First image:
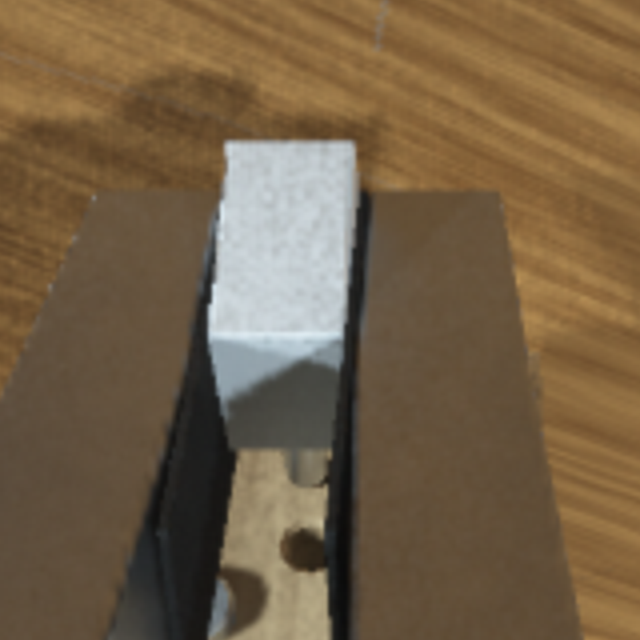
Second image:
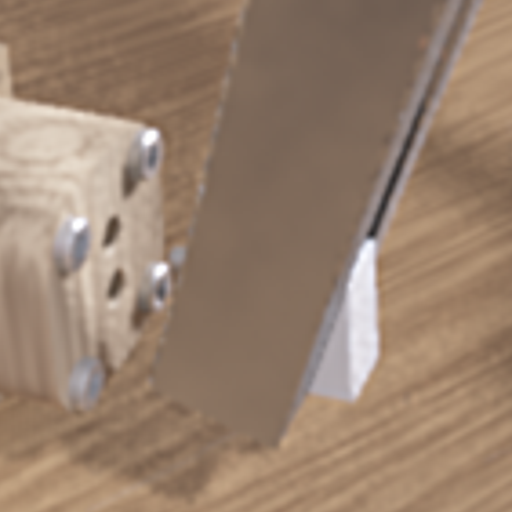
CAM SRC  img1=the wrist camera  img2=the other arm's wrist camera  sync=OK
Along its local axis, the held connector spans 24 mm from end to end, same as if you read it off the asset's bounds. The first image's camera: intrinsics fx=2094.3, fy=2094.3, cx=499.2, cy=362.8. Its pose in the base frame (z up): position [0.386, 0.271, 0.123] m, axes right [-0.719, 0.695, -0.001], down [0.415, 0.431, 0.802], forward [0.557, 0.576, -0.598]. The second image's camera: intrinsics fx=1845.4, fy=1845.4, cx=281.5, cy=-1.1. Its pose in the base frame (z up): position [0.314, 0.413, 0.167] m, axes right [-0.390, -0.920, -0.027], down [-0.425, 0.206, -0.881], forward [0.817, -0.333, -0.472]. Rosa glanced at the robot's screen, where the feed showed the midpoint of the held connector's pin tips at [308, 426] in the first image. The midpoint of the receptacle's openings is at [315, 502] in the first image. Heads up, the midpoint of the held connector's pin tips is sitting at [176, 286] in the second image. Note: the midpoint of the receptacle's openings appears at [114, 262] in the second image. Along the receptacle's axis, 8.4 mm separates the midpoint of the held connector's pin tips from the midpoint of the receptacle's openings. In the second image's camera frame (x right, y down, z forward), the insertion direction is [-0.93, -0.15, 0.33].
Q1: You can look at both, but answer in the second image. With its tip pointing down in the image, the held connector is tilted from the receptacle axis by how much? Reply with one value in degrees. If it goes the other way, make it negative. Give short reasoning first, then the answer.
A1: Tip at [176, 286]
20 mm back along its center line: [330, 314]
If it were straight, that would be at [330, 319]
The difference has a component of 4.4 px up in the image
At about 8.54 px/mm, that's 4.4 / 8.54 = 0.5 mm
Its rear end leans asin(0.5 / 20) = 1° that way, so its tip points down in the image
So: +1

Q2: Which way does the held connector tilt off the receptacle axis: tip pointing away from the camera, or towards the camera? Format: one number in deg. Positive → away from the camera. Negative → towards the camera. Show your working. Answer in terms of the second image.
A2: Tip at [176, 286]
20 mm back along its center line: [330, 314]
If it were straight, that would be at [330, 319]
The difference has a component of 1.1 px towards the camera
At about 2.31 px/mm, that's 1.1 / 2.31 = 0.5 mm
Its rear end leans asin(0.5 / 20) = 1° that way, so its tip points away from the camera
So: +1

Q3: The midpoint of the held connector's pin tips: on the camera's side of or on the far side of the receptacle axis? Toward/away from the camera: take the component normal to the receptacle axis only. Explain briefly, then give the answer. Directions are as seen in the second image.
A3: The second image: tip at [176, 286], receptacle at [114, 262]
The first image: tip at [308, 426], receptacle at [315, 502]
Let g be the gap along the axis, d the offset away from the second image's camera, and s the offset downward in the second image
s ≈ 1.3 mm
In the second image it looks 8.1 mm out along the axis: 0.92 g + 0.39 d = 8.1
In the first image it looks 0.3 mm across the axis (right is positive): -0.66 d + 0.75 s = 0.3
Solving: g = 8.4 mm, d = 1.0 mm
So: Far side
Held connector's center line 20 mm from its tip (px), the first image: [288, 270]
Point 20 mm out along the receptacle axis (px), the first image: [295, 353]
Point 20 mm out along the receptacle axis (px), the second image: [264, 294]
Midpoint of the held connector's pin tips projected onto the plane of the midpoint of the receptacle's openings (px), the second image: [114, 272]
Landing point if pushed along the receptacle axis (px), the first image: [316, 486]

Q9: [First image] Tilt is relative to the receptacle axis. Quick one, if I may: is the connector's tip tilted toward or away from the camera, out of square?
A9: Away

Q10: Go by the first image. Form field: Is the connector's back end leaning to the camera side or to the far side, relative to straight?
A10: The back end leans 2° to the camera side.
